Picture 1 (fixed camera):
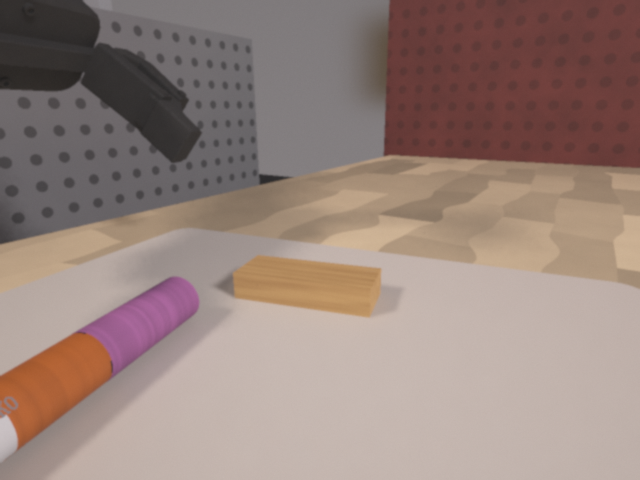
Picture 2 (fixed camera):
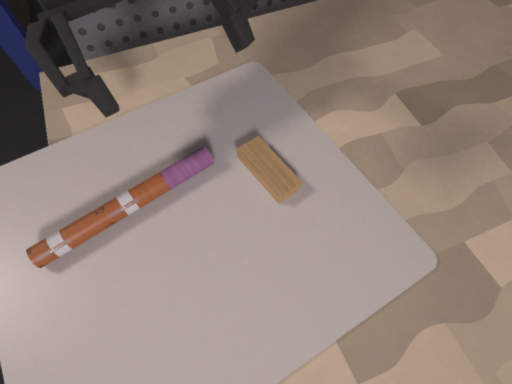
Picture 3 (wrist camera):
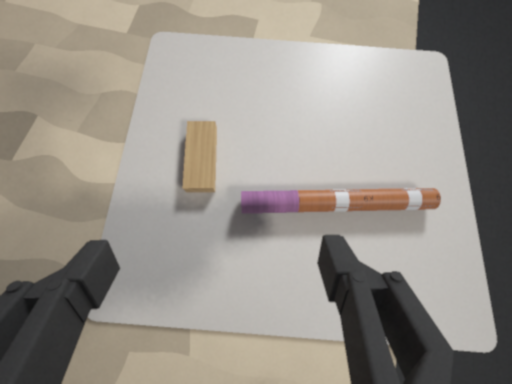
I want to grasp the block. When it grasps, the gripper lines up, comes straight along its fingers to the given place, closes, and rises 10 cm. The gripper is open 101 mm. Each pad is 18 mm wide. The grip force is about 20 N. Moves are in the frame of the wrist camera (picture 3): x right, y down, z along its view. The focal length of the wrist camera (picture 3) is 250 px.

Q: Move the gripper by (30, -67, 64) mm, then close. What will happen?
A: A finger hits the block on the way in.

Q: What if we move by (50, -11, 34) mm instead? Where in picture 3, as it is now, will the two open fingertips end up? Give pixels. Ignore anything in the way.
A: (225, 223) and (384, 219)

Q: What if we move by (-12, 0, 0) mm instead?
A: (91, 254) and (295, 249)

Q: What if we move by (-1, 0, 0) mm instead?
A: (113, 254) and (317, 249)

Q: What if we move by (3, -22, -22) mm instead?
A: (91, 213) and (339, 208)
